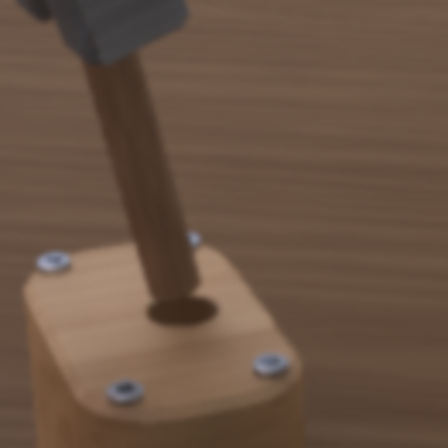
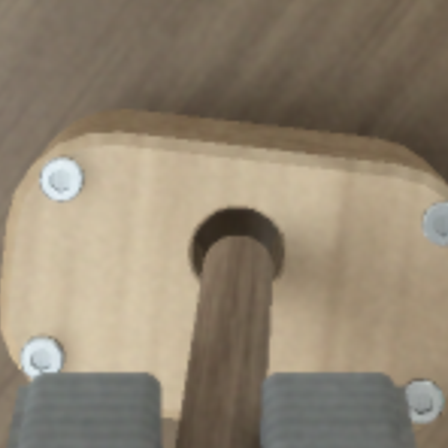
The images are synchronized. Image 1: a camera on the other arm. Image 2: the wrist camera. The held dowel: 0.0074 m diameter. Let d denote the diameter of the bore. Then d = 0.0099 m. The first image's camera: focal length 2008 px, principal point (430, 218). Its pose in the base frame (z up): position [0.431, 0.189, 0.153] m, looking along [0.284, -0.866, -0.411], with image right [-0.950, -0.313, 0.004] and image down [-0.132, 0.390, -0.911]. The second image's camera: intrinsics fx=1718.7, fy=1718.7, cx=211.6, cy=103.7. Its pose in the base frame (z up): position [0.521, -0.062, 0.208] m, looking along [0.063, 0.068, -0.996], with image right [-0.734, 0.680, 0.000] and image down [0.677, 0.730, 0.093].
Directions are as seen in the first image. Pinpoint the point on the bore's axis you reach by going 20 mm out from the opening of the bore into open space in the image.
(175, 176)
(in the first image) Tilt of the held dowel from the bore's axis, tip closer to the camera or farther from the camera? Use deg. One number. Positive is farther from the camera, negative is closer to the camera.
1
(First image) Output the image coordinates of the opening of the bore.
(182, 309)
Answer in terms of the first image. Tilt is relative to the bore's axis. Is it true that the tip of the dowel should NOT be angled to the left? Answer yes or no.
no
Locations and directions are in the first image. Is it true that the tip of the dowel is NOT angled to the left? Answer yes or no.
yes
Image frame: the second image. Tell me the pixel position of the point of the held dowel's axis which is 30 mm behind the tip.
(225, 394)
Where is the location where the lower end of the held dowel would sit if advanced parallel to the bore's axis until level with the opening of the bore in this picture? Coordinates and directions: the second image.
(237, 261)
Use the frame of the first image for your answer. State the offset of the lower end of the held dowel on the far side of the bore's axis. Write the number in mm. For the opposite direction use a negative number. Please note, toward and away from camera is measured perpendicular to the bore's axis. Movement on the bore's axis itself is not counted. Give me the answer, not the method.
-0.3
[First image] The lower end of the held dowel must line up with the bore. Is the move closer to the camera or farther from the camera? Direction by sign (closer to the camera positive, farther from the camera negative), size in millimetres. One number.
-0.3
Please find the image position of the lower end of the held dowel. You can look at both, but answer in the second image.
(238, 268)
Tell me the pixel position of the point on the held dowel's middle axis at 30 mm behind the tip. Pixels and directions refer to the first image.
(119, 89)
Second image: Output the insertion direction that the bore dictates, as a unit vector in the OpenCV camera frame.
[0.00, -0.09, 1.00]
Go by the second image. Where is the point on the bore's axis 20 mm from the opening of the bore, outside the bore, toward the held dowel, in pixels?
(241, 291)
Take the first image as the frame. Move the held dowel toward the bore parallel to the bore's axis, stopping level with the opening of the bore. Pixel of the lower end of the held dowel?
(176, 311)
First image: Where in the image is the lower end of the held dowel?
(175, 287)
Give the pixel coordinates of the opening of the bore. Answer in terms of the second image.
(237, 253)
